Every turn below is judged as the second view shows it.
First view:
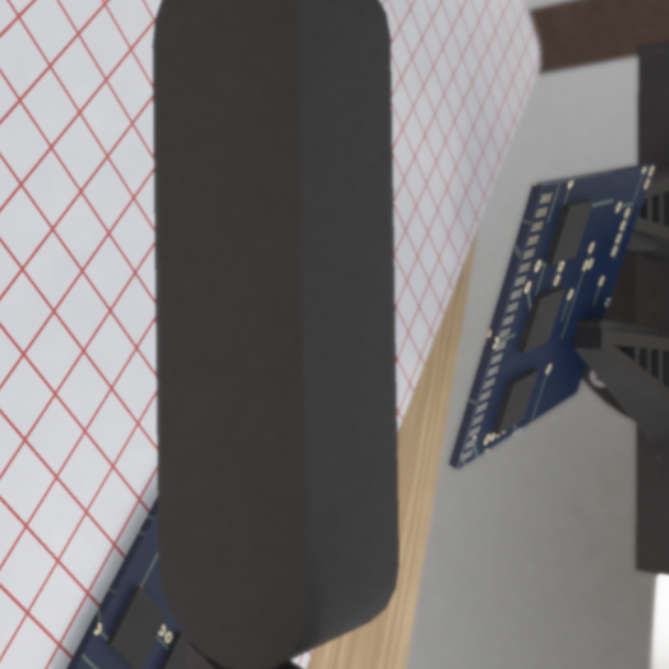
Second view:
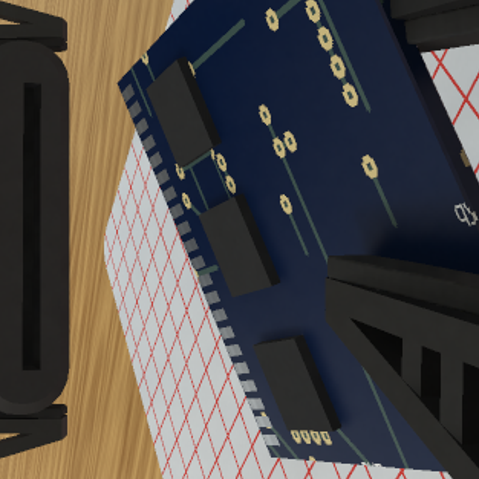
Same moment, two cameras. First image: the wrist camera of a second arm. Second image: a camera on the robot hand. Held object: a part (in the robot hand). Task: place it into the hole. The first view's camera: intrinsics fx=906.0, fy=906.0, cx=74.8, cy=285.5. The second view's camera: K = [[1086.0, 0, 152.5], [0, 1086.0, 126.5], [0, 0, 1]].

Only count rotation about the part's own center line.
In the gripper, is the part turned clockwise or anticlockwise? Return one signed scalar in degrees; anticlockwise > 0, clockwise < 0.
20
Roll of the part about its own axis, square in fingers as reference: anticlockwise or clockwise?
Anticlockwise
